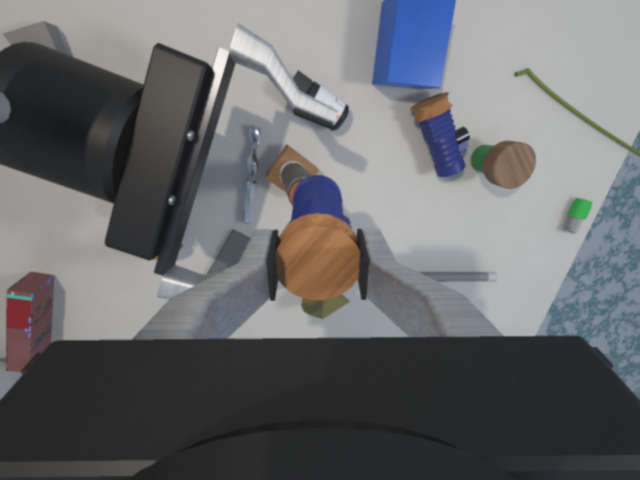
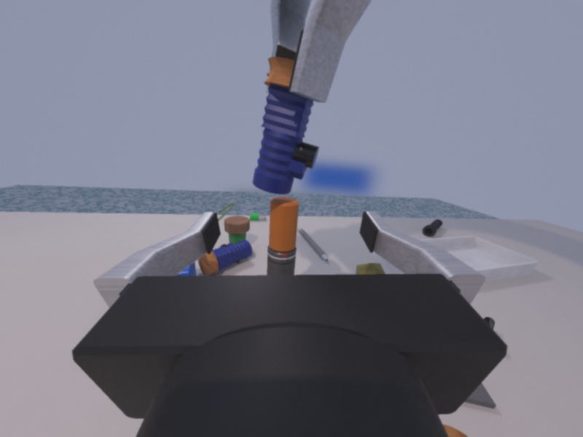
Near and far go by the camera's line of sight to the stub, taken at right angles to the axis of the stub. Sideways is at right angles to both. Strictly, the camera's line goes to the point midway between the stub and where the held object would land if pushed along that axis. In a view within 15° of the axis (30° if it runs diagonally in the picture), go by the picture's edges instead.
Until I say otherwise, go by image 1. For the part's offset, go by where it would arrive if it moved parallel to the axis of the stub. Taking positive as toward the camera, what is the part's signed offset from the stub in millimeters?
+6.9 mm
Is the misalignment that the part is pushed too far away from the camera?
No
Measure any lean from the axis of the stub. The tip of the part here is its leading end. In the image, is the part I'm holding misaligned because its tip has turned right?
Yes
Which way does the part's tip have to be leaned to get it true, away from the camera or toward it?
Away
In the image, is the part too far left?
No
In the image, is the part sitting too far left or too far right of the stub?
Right
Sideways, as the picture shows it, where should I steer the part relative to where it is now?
Further left
